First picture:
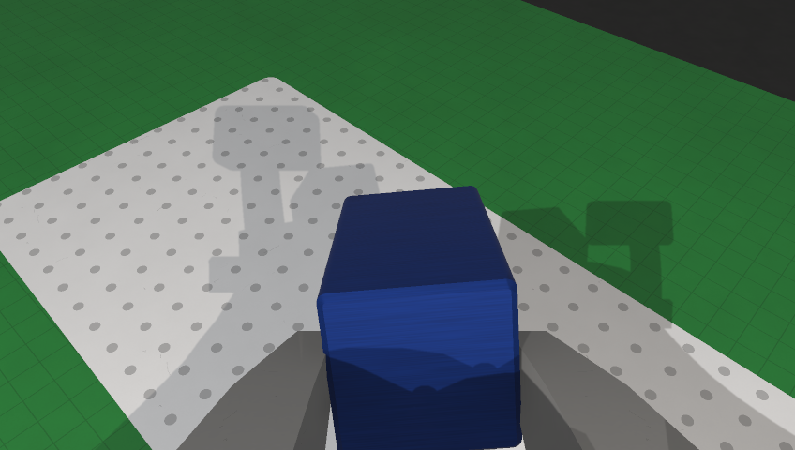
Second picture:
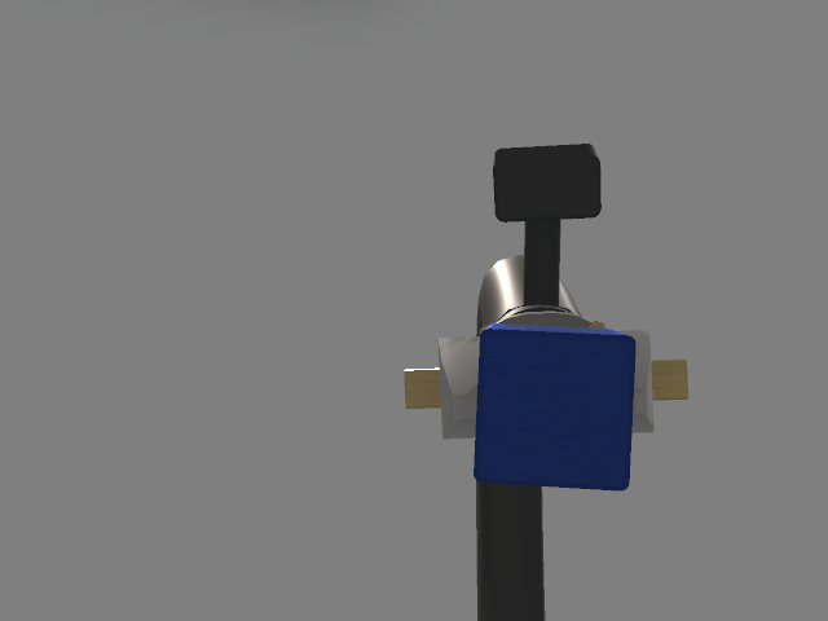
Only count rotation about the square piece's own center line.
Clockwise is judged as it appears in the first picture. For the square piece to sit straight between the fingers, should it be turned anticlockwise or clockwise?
clockwise

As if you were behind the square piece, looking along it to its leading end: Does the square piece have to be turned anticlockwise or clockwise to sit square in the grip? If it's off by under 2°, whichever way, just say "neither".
clockwise

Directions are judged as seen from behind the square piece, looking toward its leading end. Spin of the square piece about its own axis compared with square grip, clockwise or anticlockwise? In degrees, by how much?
5° anticlockwise

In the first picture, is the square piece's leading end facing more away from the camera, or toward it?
away
